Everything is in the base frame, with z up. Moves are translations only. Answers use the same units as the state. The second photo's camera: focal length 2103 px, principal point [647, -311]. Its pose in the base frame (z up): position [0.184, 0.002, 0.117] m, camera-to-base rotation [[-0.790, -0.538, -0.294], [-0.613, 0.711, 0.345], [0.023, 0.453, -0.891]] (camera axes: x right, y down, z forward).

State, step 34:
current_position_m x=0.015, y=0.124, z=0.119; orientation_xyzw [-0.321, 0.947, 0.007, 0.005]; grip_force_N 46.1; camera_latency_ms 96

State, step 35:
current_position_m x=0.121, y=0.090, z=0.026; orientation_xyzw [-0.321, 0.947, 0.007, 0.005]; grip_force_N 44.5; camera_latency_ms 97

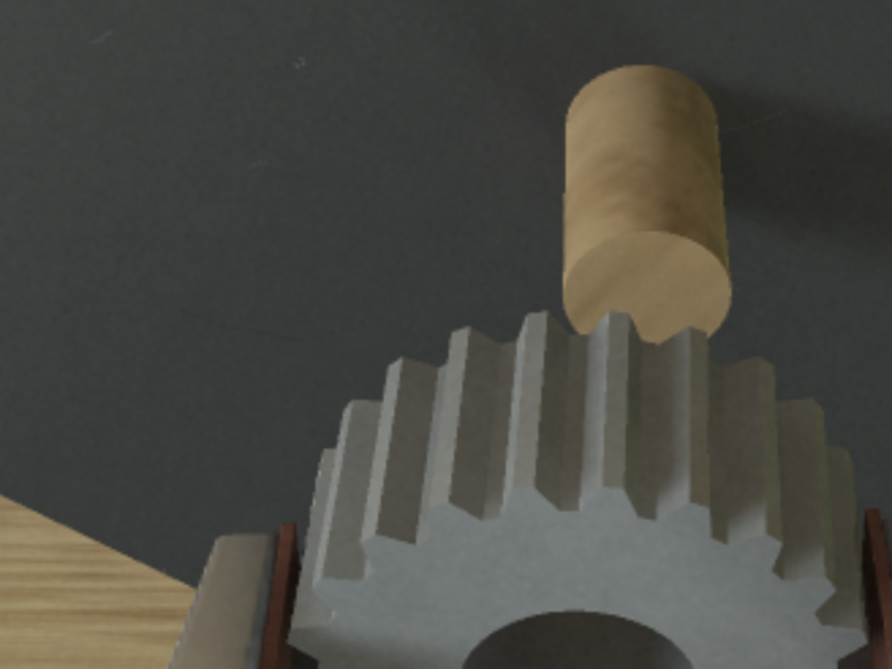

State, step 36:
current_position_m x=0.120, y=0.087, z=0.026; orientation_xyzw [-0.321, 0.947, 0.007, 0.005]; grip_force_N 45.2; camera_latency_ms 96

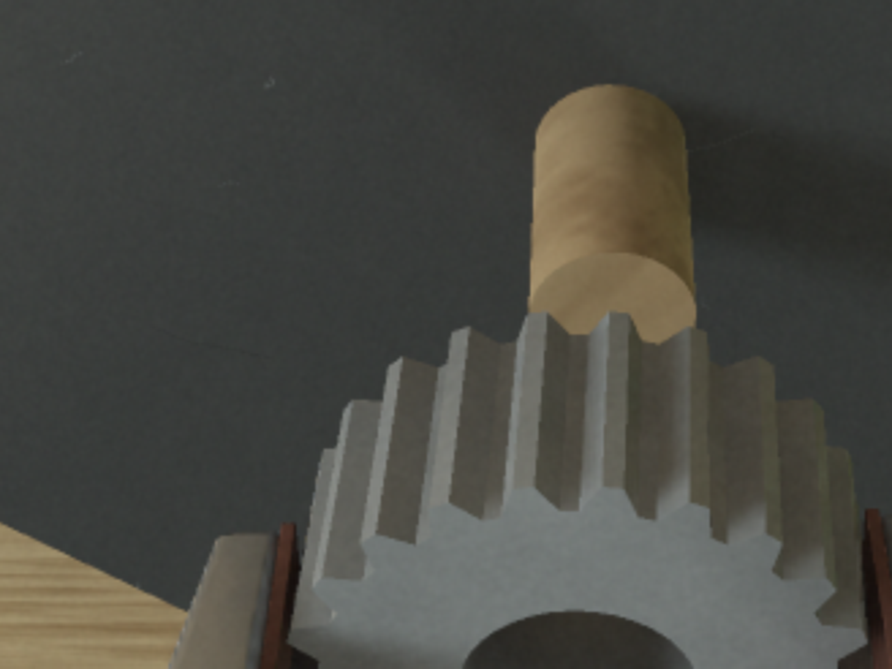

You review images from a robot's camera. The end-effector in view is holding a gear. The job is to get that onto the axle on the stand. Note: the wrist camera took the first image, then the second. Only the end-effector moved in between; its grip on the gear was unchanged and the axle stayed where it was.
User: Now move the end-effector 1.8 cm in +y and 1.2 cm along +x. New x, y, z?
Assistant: x=0.132, y=0.105, z=0.026
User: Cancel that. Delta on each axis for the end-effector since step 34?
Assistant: x=0.105, y=-0.037, z=-0.093
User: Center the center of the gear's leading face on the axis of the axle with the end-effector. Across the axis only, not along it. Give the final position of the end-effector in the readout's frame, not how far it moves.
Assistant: x=0.119, y=0.086, z=0.026
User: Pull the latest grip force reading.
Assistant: 45.2 N
